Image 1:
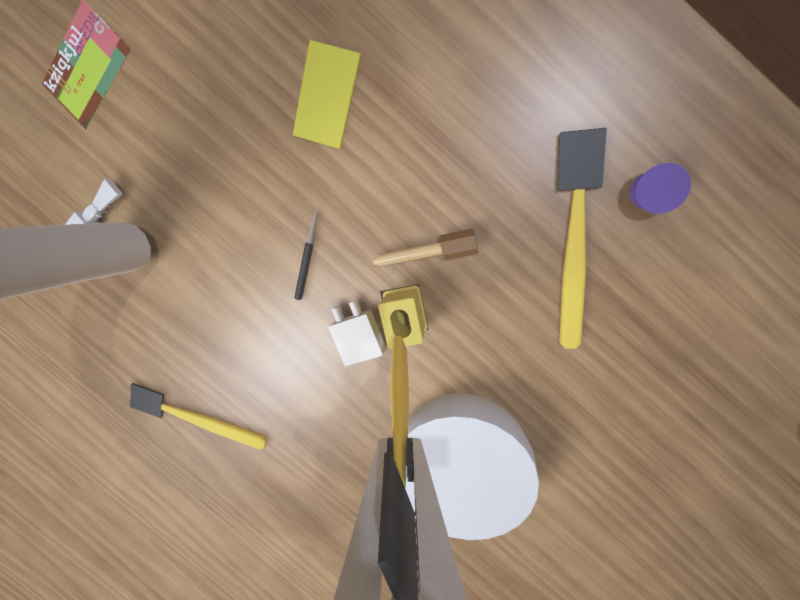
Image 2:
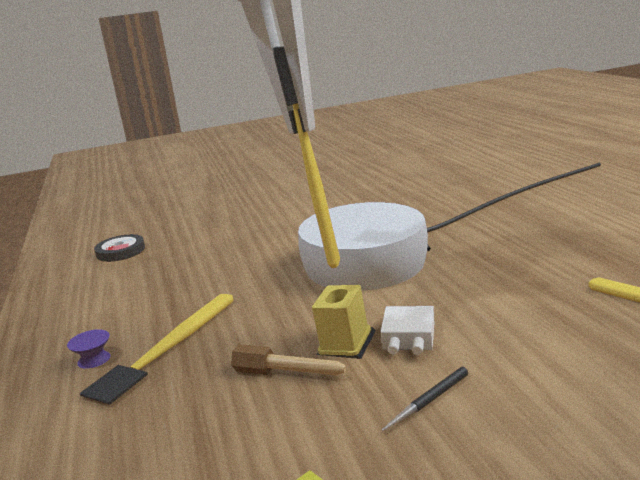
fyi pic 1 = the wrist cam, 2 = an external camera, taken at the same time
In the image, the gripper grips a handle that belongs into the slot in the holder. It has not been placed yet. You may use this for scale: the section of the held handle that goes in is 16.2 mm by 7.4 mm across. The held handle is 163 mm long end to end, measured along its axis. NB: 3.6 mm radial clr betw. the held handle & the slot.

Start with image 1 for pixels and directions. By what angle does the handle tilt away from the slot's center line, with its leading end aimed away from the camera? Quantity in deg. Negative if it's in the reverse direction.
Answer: -2
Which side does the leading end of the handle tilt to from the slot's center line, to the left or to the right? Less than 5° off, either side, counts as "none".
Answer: left
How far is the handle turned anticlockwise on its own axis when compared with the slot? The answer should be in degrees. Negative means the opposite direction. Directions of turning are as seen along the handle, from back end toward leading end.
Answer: 5
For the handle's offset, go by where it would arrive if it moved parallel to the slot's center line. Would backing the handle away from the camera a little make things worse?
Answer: Yes
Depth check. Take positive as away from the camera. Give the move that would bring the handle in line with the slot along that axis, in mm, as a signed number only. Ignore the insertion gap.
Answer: -7.1
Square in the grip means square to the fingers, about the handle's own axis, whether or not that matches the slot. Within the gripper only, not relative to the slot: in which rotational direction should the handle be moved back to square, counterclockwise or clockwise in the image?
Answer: Clockwise
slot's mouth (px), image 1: [400, 324]
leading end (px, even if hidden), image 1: [400, 343]
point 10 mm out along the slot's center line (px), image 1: [399, 328]
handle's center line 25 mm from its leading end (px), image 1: [400, 360]
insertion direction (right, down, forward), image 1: [0.11, -0.23, 0.97]
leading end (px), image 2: [335, 266]
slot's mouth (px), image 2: [336, 296]
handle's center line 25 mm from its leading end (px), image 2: [327, 234]
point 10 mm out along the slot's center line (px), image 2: [334, 284]
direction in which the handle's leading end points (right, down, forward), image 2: [0.23, 0.95, 0.23]
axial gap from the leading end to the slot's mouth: 20.8 mm
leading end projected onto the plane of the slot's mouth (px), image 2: [339, 290]
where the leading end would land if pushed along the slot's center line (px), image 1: [402, 334]
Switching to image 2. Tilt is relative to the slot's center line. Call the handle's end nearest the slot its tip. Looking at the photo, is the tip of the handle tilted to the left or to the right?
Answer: To the right.
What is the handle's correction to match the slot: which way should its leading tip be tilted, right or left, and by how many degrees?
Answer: Left, 3 degrees
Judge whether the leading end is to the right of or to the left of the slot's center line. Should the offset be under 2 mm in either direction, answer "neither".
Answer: right
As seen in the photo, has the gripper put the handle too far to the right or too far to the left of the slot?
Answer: It has put it too far to the right.
